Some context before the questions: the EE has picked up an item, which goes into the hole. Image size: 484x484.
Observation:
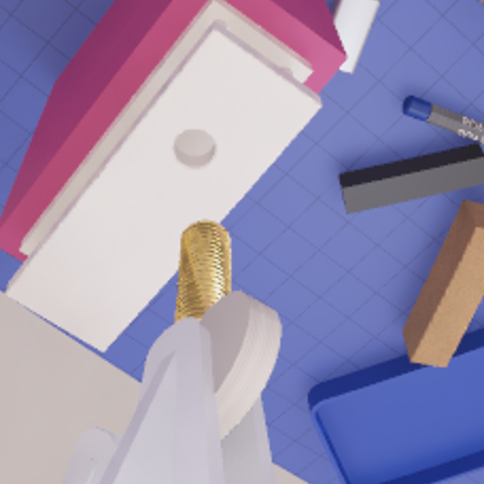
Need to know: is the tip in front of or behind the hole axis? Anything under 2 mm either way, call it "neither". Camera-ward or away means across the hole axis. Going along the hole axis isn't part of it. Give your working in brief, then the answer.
Tip at [205, 240], hole at [194, 149]
Gap along the axis ≈ 48.8 mm
Pushed straight in, it lands at [206, 133]
Its miss has a component of 15.9 px toward the viewer
Scale that way ≈ 3.65 px/mm
Offset = 15.9 / 3.65 = 4.4 mm
Answer: In front
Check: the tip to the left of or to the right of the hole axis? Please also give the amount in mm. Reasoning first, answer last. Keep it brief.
Tip at [205, 240], hole at [194, 149]
Gap along the axis ≈ 48.8 mm
Pushed straight in, it lands at [206, 133]
Its miss has a component of 11.8 px to the right
Scale that way ≈ 4.07 px/mm
Offset = 11.8 / 4.07 = 2.9 mm
Answer: 2.9 mm right
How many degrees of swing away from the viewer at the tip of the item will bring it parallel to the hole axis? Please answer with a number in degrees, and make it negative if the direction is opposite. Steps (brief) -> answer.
If it were straight, the item would be seen about 32° from end-on
It's seen about 32° from end-on
Its back end leans 32 - 32 = 0°
Answer: 0
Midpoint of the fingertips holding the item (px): [202, 350]
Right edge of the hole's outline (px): [215, 149]
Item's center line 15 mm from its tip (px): [204, 283]
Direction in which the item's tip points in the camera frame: [0.01, -0.38, 0.92]
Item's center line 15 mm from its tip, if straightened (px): [205, 283]
